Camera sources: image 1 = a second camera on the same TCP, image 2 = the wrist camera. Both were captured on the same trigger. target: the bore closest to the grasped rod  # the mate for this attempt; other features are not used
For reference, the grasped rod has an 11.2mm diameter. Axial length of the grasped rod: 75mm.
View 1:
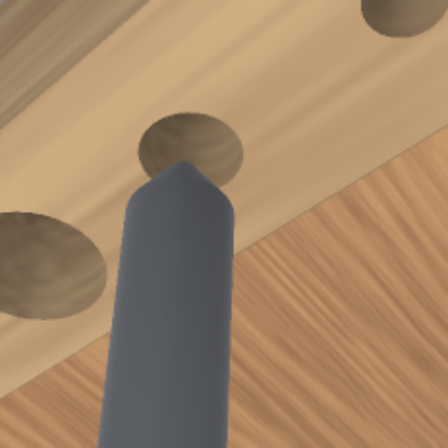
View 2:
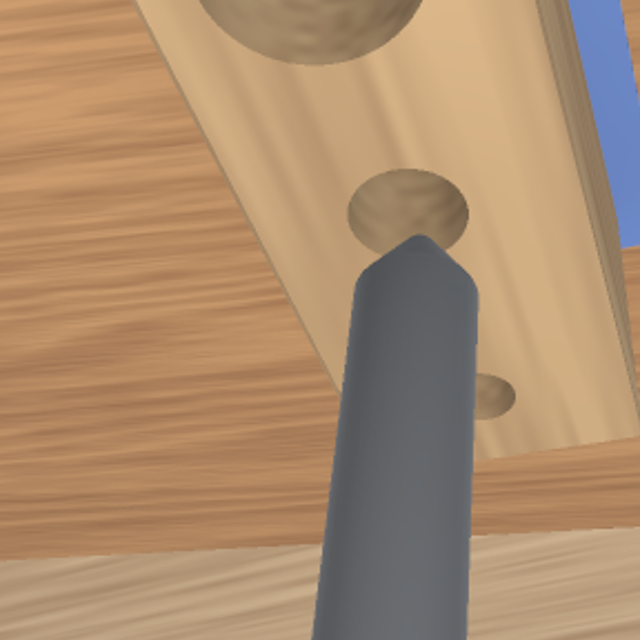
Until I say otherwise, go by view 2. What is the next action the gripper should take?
Shift the grasped rod 1 mm to the left. Then push it straight in.
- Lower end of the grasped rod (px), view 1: [183, 171]
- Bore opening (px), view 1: [190, 154]
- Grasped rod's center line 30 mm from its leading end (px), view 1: [165, 402]
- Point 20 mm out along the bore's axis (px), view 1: [177, 288]
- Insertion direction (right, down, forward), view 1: [0.12, -0.75, 0.65]
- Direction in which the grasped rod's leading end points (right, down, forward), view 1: [0.10, -0.77, 0.63]
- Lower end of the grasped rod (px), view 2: [420, 245]
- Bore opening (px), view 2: [407, 216]
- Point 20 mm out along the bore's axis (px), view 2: [401, 375]
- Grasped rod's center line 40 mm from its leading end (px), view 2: [390, 624]
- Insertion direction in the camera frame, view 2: [0.07, -0.78, 0.63]
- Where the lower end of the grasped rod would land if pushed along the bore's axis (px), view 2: [420, 216]
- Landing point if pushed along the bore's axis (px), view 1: [185, 146]

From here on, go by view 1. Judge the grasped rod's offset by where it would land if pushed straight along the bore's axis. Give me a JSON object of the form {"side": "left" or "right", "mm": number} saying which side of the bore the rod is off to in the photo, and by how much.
{"side": "left", "mm": 1}

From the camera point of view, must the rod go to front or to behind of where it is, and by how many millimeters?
To behind, 1 mm

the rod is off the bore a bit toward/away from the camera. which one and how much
toward, 1 mm
